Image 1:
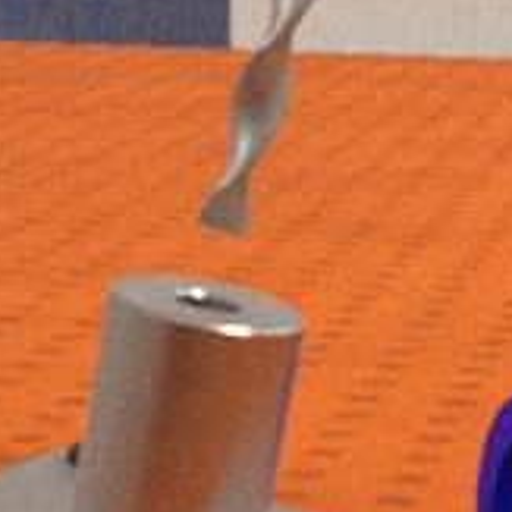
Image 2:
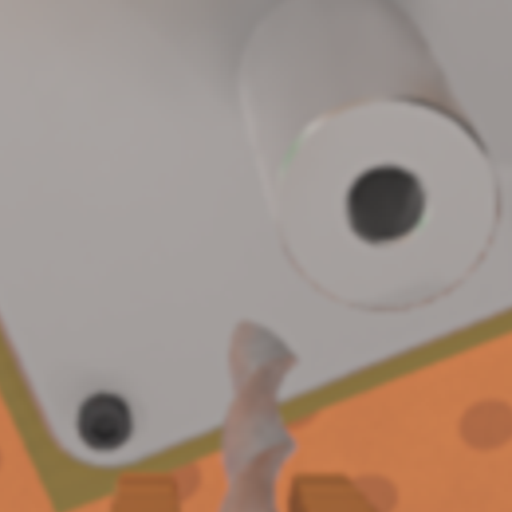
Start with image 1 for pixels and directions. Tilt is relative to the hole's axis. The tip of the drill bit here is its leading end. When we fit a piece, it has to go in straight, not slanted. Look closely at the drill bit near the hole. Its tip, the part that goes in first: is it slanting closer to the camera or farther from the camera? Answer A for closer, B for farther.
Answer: A
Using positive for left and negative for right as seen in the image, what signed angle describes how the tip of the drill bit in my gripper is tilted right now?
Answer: 6°
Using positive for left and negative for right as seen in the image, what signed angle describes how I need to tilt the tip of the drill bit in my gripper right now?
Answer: -6°
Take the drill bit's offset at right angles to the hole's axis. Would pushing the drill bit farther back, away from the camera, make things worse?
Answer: Yes
